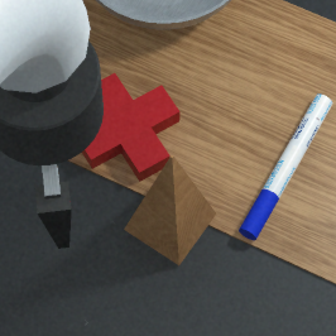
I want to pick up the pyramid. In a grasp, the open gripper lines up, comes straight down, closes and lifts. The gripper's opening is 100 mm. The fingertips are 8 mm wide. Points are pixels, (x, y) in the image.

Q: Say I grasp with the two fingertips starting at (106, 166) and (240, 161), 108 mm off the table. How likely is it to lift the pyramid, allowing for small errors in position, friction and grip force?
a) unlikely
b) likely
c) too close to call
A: c
